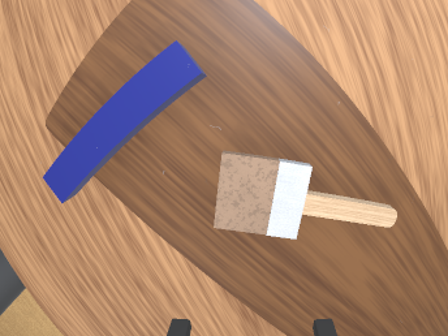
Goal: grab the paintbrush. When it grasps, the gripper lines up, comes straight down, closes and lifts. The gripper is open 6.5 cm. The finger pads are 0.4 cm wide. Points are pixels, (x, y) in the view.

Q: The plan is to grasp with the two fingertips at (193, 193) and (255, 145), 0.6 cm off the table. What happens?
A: It slips out as the fingers close.
